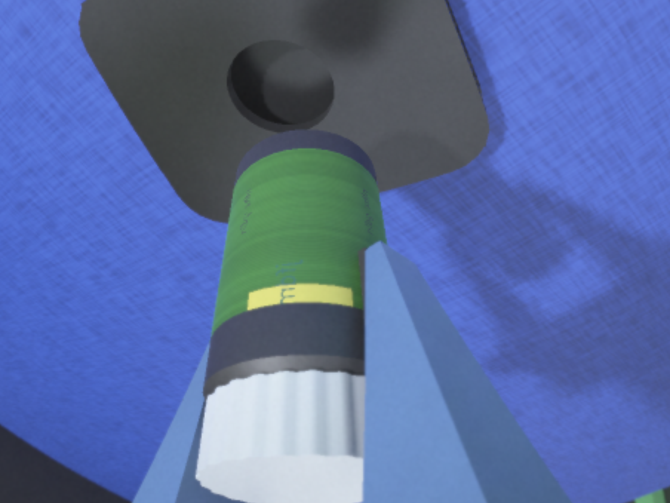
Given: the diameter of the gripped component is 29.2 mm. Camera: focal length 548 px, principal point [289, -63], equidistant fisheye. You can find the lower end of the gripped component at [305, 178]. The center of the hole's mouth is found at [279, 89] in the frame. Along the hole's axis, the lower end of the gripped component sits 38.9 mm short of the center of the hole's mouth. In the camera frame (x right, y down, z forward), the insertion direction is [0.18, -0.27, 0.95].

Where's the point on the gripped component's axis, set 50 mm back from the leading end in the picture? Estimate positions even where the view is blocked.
[305, 389]
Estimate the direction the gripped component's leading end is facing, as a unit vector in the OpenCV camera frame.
[0.02, -0.28, 0.96]
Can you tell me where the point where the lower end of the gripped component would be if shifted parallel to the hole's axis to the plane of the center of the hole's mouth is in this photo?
[328, 85]
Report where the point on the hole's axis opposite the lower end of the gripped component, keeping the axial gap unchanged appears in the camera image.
[244, 179]
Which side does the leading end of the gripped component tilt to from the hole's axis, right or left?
Left
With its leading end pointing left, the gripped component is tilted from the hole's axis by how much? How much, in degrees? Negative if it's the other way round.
+9
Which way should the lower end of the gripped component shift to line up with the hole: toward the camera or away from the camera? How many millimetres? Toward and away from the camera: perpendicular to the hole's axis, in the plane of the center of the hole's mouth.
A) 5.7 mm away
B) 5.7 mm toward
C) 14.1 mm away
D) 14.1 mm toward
A
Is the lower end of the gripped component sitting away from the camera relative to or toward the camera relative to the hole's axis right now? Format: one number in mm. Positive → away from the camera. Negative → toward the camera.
-5.7
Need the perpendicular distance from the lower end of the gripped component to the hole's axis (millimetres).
13.7 mm
